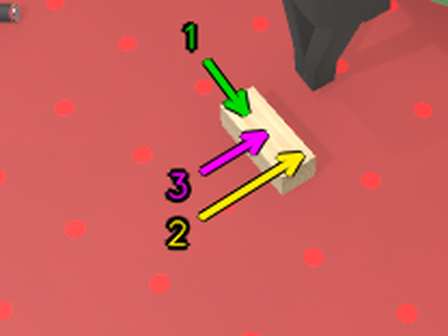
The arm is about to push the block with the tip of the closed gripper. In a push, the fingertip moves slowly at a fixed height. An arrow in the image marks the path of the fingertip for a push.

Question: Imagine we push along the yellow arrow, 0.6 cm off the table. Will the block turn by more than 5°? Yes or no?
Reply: Yes
